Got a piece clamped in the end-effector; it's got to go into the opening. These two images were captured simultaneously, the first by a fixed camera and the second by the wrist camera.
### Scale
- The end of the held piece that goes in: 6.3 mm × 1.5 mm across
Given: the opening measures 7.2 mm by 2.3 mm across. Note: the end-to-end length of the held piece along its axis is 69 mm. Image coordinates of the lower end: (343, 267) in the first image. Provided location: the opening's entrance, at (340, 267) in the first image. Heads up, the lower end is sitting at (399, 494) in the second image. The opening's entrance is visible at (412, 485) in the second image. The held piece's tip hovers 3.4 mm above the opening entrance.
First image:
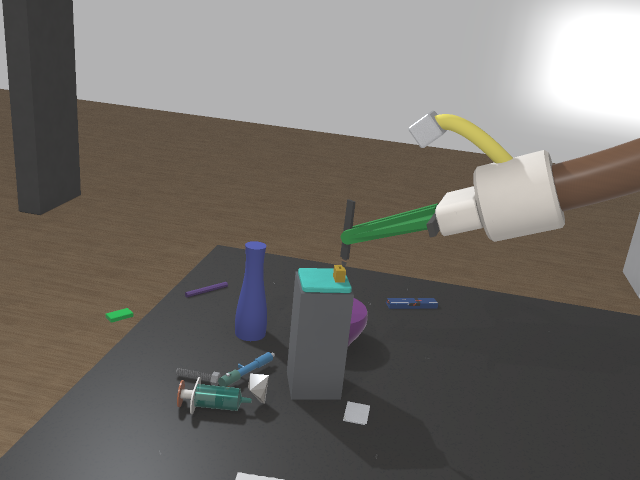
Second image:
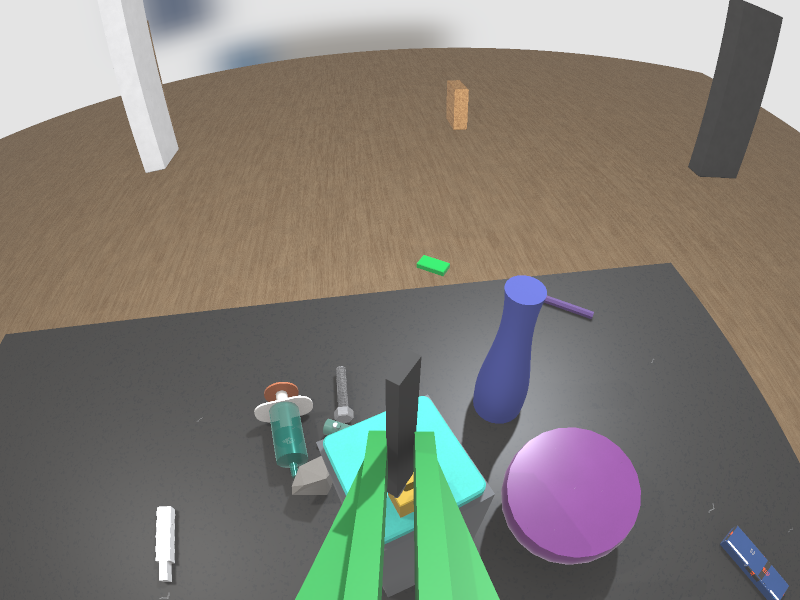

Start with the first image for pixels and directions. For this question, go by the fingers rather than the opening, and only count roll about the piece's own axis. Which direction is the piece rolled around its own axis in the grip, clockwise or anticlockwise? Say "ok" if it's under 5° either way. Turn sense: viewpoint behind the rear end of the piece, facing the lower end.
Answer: Clockwise
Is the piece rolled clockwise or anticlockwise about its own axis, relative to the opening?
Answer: Anticlockwise
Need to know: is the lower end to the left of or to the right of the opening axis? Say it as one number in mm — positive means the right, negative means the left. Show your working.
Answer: Lower end at (343, 267), opening at (340, 267)
Gap along the axis ≈ 3.4 mm
Pushed straight in, it lands at (343, 270)
Its miss has a component of 3.2 px to the right
Scale that way ≈ 0.99 px/mm
Offset = 3.2 / 0.99 = 3.2 mm
Answer: 3.2
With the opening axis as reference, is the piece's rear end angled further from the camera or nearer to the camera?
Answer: Further
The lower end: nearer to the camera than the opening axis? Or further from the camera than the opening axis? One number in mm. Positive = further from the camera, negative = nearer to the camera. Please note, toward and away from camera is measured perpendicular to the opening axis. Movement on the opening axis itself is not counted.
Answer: -5.1
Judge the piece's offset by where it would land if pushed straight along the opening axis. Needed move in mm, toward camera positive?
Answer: -5.1 mm
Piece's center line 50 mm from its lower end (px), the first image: (349, 219)
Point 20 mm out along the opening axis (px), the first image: (342, 249)
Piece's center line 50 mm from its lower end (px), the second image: (402, 417)
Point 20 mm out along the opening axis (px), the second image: (412, 461)
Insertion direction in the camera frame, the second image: [0.03, 0.72, 0.70]
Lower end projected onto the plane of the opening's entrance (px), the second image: (400, 497)
